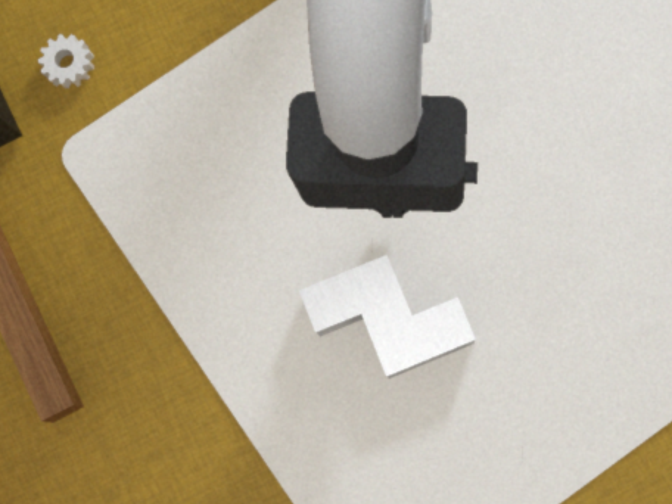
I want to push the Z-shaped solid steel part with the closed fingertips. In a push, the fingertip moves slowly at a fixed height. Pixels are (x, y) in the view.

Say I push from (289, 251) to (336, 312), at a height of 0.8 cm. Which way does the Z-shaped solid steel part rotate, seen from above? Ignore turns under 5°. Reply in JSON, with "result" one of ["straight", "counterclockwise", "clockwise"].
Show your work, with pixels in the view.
In the view, it goes mostly down.
The center of mass is at (387, 317).
The push's line passes left of the center of mass.
Pushing down, left of the center of mass, turns it counterclockwise.
Answer: {"result": "counterclockwise"}
